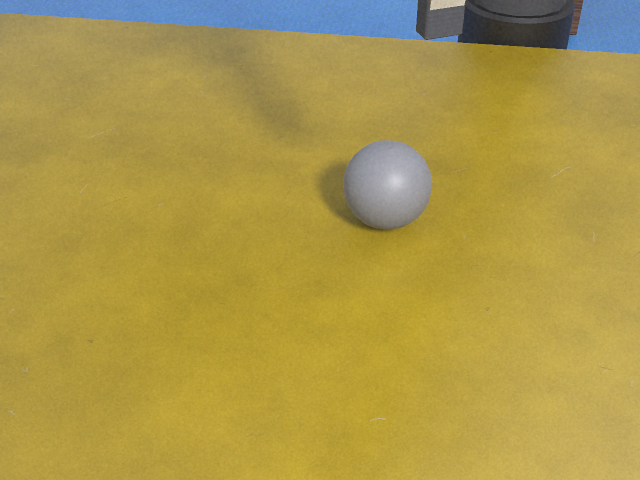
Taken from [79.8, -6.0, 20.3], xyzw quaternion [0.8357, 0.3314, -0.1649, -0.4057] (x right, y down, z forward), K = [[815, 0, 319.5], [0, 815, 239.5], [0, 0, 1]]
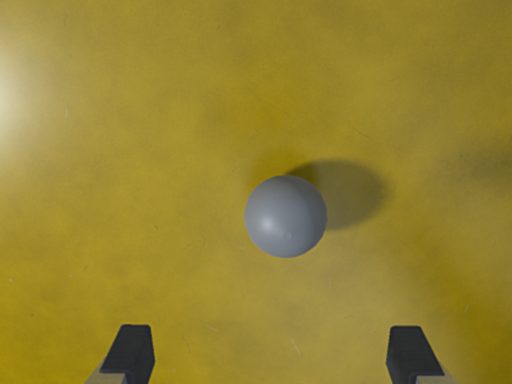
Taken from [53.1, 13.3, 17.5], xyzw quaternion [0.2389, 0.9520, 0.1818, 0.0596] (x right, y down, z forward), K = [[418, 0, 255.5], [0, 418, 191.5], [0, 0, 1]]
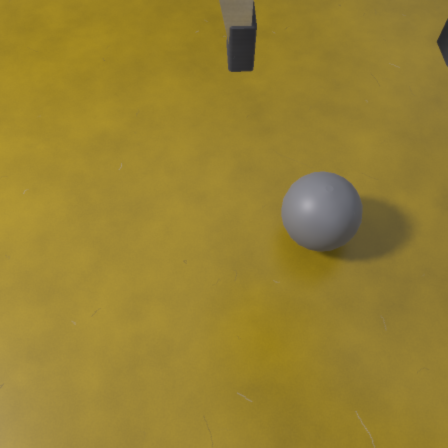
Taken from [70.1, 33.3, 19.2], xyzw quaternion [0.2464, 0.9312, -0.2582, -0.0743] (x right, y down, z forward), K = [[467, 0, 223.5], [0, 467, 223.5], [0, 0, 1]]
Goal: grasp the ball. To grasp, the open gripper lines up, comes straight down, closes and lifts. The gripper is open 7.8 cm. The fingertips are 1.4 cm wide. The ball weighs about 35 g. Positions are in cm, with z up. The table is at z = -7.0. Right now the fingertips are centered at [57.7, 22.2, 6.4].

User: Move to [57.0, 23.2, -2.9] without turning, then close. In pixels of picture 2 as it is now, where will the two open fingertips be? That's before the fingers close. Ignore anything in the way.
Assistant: [218, 230] and [361, 230]

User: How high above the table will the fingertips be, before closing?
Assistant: 4.1 cm

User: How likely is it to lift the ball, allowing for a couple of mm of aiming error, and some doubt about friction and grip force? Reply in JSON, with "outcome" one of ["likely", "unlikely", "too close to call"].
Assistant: {"outcome": "unlikely"}
